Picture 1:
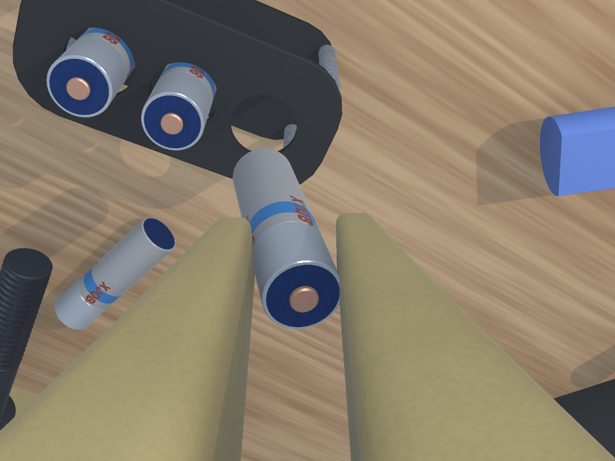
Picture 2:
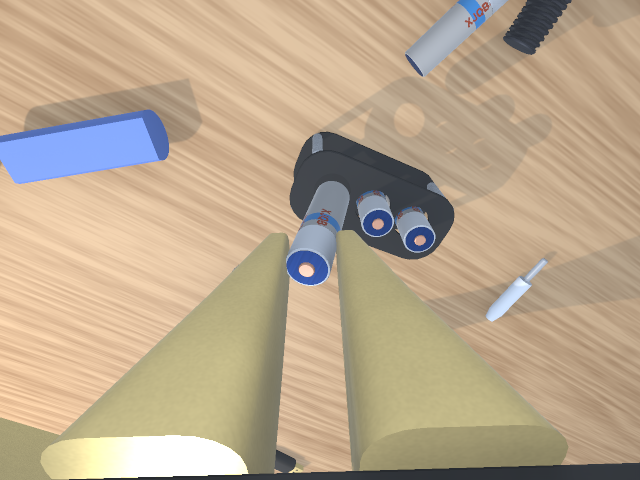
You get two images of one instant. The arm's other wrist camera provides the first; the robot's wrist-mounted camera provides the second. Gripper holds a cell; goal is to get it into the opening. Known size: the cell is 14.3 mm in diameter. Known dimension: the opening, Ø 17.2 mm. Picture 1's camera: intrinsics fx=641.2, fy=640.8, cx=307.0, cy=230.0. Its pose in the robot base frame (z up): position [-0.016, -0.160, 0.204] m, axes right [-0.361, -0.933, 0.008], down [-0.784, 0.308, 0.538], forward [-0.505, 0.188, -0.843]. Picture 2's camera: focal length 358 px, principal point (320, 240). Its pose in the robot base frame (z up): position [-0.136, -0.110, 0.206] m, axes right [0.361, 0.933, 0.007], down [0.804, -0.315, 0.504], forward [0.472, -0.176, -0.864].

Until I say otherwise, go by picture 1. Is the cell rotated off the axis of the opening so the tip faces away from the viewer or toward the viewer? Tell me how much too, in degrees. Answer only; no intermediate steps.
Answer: 4° away
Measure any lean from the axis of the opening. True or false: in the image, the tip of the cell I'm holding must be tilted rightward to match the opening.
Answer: True
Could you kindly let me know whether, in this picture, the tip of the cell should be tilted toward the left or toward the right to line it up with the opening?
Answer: The tip should be tilted toward the right.
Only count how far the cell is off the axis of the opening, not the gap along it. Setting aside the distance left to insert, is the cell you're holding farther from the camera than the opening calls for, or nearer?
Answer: Farther
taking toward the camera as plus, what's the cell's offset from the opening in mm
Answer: -5 mm
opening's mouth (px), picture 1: (263, 126)
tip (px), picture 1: (262, 175)
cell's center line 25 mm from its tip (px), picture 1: (279, 226)
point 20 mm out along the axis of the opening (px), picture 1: (259, 161)
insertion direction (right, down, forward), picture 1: [-0.01, -0.54, 0.84]
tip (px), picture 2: (332, 196)
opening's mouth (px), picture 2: (332, 191)
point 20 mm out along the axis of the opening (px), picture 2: (333, 209)
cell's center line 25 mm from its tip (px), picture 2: (321, 226)
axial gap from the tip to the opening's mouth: 18 mm
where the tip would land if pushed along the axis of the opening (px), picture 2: (331, 181)
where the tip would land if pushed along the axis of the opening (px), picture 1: (266, 144)
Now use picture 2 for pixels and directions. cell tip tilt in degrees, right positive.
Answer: 11
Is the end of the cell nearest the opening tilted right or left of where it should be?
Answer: right
